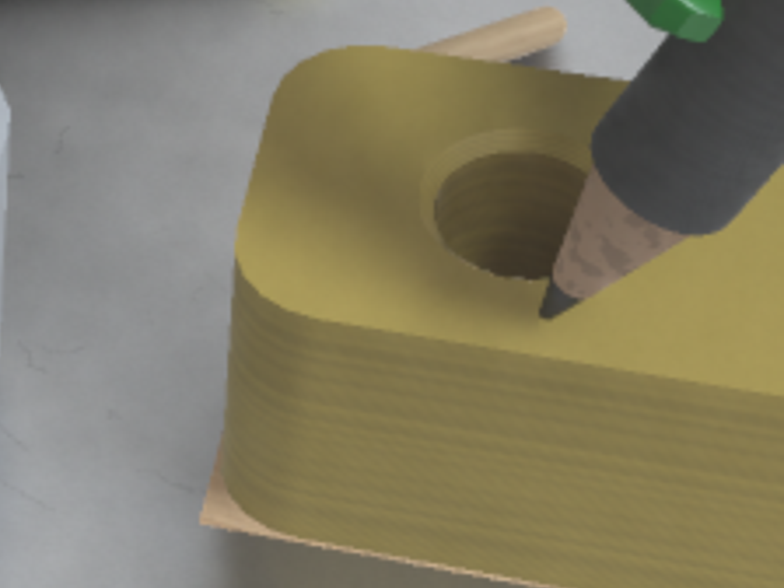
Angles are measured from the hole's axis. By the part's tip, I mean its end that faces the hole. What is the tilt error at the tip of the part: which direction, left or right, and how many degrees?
Left, 21.5°
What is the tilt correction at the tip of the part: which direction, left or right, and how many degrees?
Right, 21.5°
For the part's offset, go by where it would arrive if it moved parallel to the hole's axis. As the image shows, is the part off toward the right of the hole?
Yes
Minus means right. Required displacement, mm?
4.3 mm
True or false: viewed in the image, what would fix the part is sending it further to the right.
False
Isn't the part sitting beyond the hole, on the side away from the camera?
No
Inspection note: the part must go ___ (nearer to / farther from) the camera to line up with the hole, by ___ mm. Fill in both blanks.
Farther from, 18.5 mm
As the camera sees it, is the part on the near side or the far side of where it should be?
the near side
